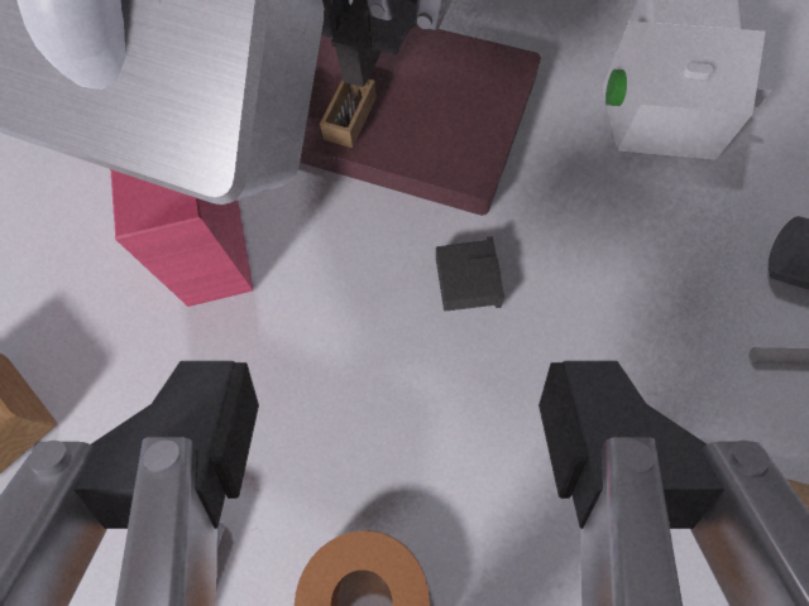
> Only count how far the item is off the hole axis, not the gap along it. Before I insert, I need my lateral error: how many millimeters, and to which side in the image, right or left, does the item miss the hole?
8.0 mm, right

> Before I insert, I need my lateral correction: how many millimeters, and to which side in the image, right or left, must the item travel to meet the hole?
8.0 mm, left

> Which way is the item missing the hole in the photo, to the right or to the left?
It's missing it to the right.

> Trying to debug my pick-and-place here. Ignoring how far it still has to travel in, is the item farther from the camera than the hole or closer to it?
Farther

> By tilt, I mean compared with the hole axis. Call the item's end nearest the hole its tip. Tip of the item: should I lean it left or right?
Left.
